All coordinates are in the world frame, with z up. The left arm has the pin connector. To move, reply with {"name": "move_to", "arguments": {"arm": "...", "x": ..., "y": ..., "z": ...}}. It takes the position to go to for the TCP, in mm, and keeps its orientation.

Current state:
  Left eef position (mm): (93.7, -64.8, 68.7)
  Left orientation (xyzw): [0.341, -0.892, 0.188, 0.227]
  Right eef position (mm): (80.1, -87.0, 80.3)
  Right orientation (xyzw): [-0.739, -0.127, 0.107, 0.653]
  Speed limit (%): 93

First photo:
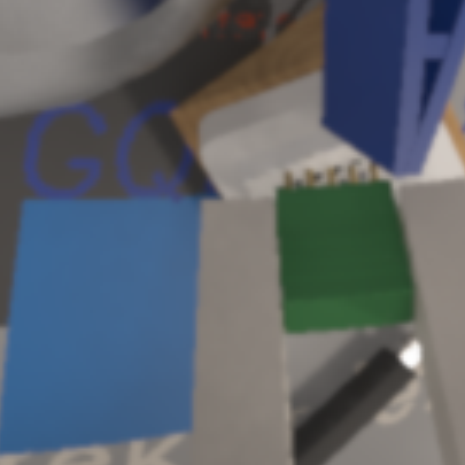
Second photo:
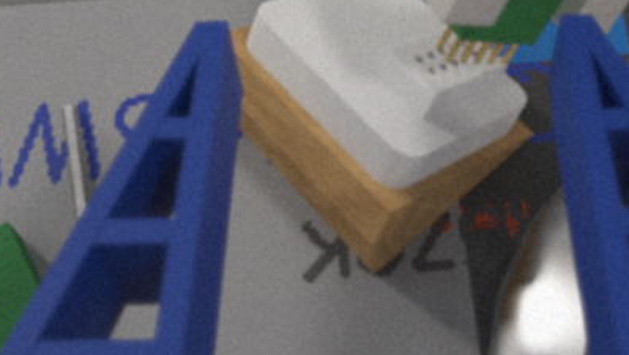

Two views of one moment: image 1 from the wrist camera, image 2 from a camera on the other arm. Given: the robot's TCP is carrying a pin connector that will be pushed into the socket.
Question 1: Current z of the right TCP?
80.3
